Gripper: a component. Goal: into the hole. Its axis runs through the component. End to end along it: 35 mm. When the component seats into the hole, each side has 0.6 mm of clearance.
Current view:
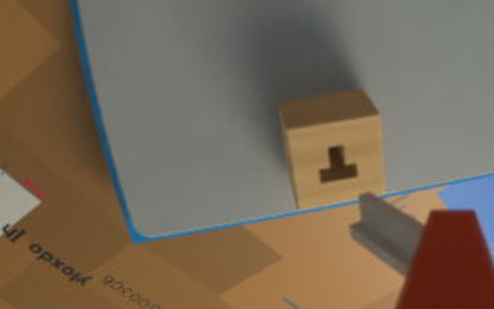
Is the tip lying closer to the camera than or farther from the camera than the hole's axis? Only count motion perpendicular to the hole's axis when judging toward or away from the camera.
Closer
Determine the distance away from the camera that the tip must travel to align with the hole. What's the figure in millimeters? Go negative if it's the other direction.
3.4
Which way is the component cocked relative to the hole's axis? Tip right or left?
Left
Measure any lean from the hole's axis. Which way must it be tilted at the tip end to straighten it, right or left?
right
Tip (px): (365, 211)
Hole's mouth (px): (337, 163)
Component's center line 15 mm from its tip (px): (409, 241)
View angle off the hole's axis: 30°
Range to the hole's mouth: 14.1 cm
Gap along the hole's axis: 28.2 mm
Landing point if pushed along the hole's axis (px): (337, 150)
